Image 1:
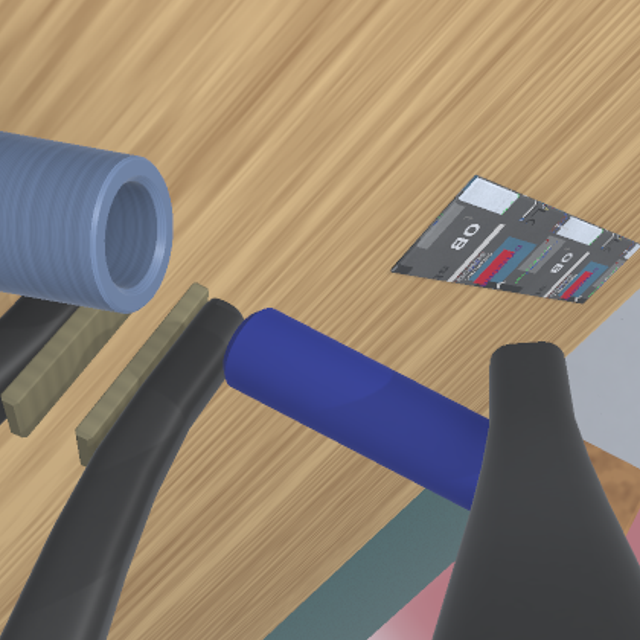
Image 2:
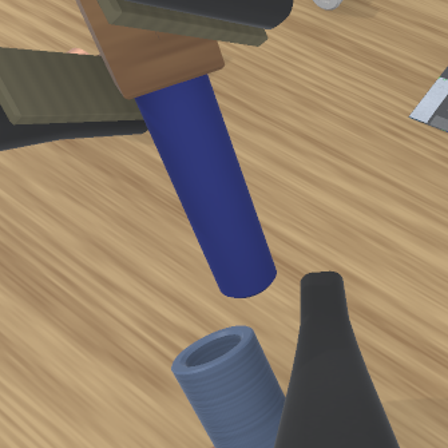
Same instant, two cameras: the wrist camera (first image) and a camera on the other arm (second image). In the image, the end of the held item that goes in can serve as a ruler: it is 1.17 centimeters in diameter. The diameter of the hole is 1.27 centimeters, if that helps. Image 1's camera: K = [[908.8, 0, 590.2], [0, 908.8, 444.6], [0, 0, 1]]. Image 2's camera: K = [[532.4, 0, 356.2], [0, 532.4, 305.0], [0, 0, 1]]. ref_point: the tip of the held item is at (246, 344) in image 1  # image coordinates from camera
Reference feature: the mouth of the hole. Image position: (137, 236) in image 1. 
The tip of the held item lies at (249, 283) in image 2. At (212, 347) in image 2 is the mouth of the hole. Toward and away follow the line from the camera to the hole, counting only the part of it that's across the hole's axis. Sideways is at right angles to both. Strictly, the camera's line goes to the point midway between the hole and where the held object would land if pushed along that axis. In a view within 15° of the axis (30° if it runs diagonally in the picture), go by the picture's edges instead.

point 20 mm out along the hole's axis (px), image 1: (303, 266)
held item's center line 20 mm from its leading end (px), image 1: (380, 414)
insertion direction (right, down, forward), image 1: [-0.98, -0.17, -0.01]
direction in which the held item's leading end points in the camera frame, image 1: [-0.89, -0.46, 0.04]
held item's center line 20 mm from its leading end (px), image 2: (213, 192)
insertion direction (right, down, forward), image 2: [0.33, 0.87, 0.37]
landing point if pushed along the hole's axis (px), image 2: (271, 331)
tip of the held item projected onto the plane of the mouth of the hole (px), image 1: (161, 329)

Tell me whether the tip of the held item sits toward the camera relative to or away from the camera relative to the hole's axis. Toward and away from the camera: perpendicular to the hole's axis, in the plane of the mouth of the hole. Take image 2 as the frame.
toward

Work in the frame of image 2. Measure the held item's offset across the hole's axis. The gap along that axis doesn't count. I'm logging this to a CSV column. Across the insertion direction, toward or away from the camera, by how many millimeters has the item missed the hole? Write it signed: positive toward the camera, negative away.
6.7

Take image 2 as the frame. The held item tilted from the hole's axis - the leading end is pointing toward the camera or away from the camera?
away

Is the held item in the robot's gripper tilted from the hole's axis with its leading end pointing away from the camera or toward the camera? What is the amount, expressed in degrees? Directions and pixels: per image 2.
away, 17°

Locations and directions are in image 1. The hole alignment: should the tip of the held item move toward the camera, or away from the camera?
toward

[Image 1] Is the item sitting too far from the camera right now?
Yes
